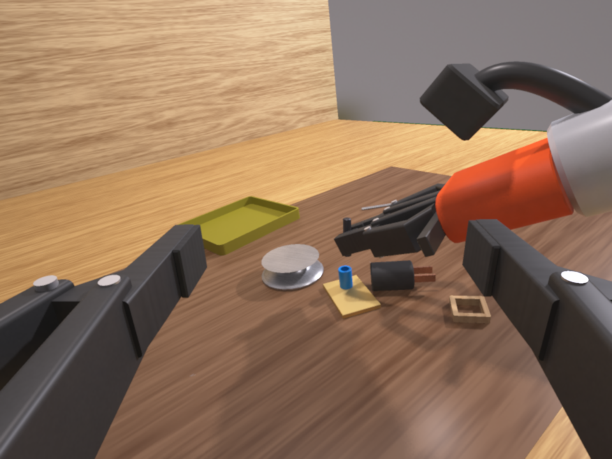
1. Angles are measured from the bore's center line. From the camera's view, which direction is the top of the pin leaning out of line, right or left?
Right
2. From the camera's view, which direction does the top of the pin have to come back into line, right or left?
Left
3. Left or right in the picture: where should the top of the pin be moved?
Left
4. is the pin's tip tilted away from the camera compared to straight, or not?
no
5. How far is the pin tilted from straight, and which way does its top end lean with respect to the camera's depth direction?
7 degrees, top end away from the camera
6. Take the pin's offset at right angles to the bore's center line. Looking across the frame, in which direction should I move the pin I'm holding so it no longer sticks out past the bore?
To the left.
